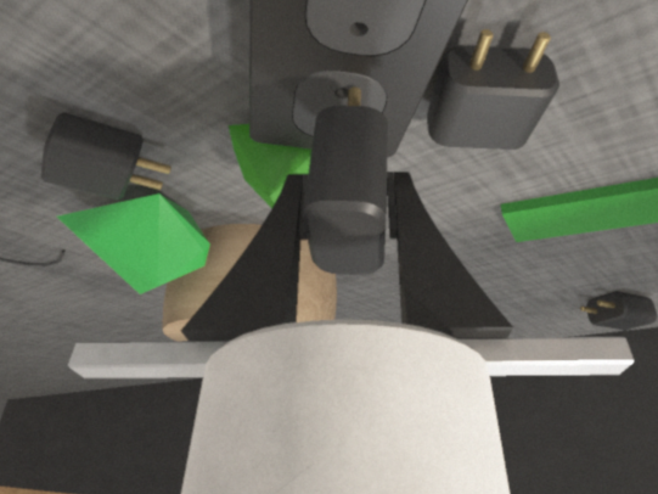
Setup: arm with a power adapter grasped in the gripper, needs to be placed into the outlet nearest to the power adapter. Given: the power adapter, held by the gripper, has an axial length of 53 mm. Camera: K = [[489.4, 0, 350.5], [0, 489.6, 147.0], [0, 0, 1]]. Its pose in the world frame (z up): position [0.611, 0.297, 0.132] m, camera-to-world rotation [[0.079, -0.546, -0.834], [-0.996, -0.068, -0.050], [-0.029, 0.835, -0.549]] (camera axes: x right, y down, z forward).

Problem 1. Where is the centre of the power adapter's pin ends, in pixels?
[355, 110]
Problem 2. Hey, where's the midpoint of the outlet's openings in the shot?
[338, 109]
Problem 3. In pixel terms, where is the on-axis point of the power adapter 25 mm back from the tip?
[351, 166]
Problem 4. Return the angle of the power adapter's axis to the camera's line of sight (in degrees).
46.5
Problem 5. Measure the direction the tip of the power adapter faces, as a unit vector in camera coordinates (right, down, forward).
[0.06, -0.77, 0.63]
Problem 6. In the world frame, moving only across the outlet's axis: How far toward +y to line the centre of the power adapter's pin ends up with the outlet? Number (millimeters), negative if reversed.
6
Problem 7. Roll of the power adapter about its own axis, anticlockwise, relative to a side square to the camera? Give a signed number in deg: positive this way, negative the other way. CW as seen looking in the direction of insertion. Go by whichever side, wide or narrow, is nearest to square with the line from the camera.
4.4
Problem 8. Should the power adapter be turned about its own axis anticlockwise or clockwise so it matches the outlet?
Clockwise
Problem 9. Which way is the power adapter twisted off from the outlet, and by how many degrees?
Counterclockwise, 12.3°
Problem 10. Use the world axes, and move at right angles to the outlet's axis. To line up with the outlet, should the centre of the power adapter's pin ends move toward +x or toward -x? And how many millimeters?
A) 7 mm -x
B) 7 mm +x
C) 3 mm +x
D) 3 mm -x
D
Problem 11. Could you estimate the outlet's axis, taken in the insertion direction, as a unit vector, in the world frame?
[0.00, 0.00, -1.00]
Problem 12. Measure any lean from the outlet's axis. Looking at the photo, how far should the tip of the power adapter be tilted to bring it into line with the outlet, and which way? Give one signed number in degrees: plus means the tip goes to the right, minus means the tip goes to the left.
-2.0°
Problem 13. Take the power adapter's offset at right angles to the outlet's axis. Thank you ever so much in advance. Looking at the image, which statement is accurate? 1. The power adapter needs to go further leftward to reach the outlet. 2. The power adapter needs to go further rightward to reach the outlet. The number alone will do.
1
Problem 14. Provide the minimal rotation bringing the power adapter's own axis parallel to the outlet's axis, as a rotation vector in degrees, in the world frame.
[2, -6, 0]
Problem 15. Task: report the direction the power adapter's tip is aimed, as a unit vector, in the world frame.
[-0.10, -0.04, -0.99]
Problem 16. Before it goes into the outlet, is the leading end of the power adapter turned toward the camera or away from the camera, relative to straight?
away
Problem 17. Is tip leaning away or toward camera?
away
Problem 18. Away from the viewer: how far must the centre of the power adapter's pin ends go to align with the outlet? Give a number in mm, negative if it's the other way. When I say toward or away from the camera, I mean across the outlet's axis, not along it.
3
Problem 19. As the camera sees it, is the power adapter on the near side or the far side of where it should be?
the near side
